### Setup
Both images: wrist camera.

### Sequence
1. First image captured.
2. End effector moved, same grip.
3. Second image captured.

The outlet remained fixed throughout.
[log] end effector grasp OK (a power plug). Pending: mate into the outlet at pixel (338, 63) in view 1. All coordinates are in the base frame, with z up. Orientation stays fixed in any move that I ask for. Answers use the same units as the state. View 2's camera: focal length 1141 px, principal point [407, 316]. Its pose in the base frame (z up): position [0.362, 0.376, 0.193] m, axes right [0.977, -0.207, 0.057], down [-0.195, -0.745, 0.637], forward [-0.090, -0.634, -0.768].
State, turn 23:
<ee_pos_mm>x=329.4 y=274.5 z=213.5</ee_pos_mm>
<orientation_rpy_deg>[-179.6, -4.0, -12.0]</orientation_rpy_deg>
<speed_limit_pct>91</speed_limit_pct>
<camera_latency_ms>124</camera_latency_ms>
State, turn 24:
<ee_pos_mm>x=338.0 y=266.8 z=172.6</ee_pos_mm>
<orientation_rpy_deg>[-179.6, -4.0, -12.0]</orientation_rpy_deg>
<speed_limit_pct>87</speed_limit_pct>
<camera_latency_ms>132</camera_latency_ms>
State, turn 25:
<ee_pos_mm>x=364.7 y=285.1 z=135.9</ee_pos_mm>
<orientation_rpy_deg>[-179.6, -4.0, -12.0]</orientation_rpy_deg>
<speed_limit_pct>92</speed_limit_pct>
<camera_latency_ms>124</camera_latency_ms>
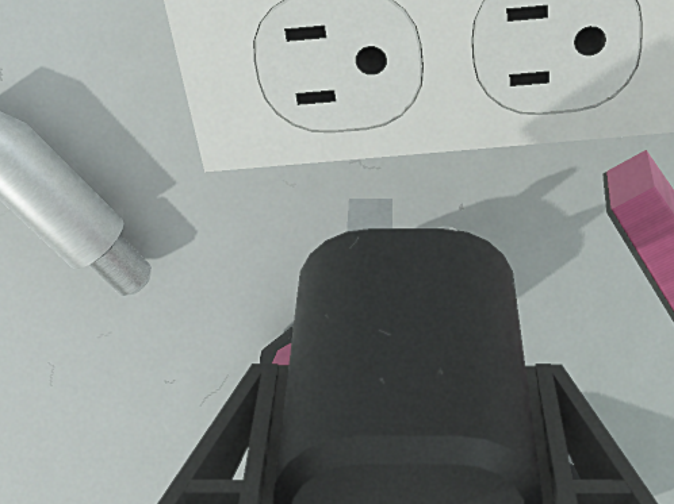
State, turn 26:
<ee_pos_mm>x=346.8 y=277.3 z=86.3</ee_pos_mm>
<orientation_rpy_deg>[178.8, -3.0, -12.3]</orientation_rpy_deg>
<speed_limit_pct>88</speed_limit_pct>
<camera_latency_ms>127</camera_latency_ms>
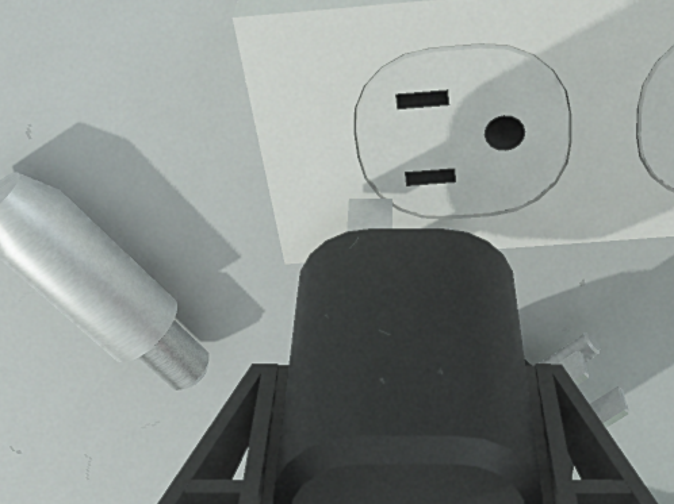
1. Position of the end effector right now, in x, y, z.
x=346.8 y=277.3 z=86.3
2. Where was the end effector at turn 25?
x=364.7 y=285.1 z=135.9
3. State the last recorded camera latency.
127 ms
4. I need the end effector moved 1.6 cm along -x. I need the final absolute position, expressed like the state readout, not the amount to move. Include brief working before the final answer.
Now at x=346.8 y=277.3 z=86.3
Move by x=-16.0 y=0.0 z=0.0
x: 346.8 - 16.0 = 330.8
y: 277.3 + 0.0 = 277.3
z: 86.3 + 0.0 = 86.3
=> x=330.8 y=277.3 z=86.3
